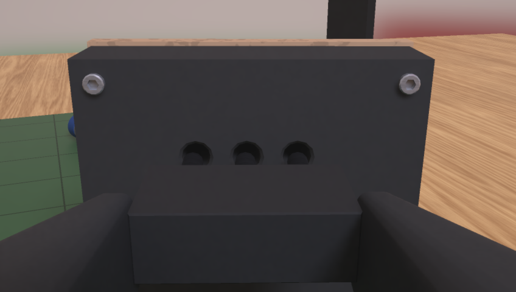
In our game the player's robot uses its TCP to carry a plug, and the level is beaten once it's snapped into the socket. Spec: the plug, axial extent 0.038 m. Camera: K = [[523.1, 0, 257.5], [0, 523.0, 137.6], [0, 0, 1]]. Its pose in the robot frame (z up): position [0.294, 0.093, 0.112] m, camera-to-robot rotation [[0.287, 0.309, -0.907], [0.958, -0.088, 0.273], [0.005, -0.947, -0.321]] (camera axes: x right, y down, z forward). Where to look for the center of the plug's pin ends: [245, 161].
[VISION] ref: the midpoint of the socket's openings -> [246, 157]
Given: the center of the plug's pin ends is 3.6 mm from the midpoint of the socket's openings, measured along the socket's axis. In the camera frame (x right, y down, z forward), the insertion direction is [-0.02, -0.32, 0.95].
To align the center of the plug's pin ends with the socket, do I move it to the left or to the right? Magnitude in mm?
0.3 mm right
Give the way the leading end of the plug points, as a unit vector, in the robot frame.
[-0.96, 0.26, 0.00]
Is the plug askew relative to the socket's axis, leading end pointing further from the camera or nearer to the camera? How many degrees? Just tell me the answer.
0.2° nearer
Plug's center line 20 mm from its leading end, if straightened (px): [245, 199]
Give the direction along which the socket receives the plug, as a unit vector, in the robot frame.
[-0.96, 0.26, 0.00]
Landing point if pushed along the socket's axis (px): [245, 156]
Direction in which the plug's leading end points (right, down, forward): [-0.02, -0.32, 0.95]
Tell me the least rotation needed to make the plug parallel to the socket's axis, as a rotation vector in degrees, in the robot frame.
[0, 0, 0]
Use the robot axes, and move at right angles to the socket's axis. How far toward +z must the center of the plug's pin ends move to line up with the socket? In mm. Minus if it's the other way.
-0.2
